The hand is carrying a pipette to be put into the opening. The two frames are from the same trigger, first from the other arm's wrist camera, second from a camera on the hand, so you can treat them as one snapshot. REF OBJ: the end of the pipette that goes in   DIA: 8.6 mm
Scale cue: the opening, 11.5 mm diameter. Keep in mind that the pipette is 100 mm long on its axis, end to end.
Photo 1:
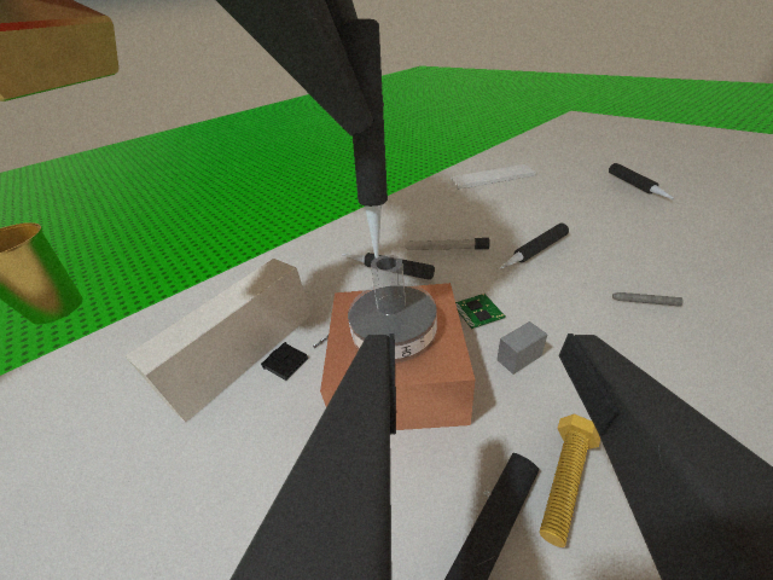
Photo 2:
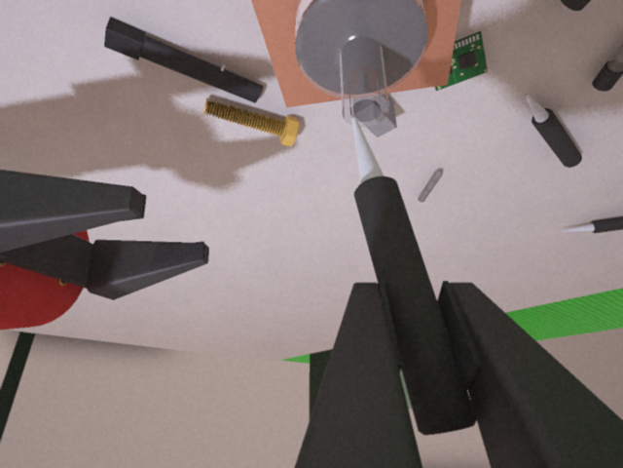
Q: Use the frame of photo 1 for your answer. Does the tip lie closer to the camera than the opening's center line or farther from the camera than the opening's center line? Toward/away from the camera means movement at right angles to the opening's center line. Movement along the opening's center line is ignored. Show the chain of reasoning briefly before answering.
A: Photo 1: tip at (376, 257), opening at (386, 263)
Photo 2: tip at (354, 119), opening at (365, 111)
Let g be the gap along the axis, d the offset away from photo 1's camera, and s the offset to the right in photo 1
s ≈ -4.7 mm
In photo 1 it looks 3.8 mm out along the axis: 0.82 g + 0.57 d + 0.01 s = 3.8
In photo 2 it looks -4.3 mm across the axis (right is positive): 1.0 d + 0.06 s = -4.3
Solving: g = 7.5 mm, d = -4.0 mm
=> closer

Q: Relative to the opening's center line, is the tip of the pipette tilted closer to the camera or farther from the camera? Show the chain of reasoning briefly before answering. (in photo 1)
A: Tip at (376, 257)
50 mm back along its center line: (369, 157)
If it were straight, that would be at (363, 162)
The difference has a component of 6.6 px farther from the camera
At about 0.77 px/mm, that's 6.6 / 0.77 = 8.6 mm
Its rear end leans asin(8.6 / 50) = 10° that way, so its tip points closer to the camera
=> closer
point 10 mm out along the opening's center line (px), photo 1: (384, 248)
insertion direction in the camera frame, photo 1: [0.10, 0.77, 0.63]
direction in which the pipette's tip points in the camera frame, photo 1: [0.05, 0.87, 0.49]
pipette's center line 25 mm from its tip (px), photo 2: (371, 176)
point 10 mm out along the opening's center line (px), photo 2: (367, 131)
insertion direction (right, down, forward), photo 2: [0.00, -0.89, 0.45]
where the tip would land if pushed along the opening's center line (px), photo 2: (353, 103)
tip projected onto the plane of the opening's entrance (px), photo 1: (378, 269)
